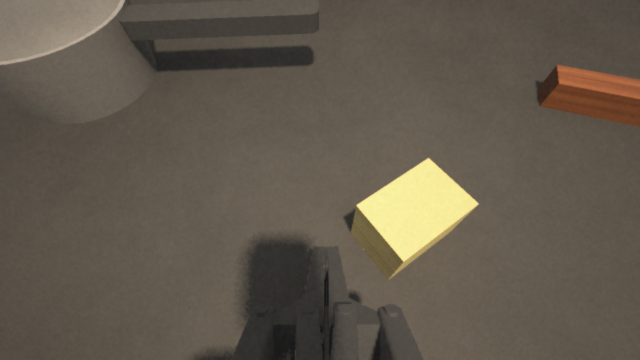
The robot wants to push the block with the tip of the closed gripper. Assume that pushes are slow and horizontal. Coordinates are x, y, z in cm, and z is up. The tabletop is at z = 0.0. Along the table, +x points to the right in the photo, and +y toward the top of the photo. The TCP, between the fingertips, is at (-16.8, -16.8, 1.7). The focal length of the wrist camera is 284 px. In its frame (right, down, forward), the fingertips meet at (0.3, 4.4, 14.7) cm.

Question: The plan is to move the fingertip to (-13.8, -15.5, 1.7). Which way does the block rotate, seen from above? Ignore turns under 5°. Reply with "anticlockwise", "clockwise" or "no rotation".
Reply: no rotation

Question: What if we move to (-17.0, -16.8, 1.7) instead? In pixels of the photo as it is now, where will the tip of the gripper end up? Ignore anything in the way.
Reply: (323, 264)

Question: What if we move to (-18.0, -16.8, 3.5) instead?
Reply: (299, 254)

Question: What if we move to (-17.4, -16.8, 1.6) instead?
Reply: (315, 264)
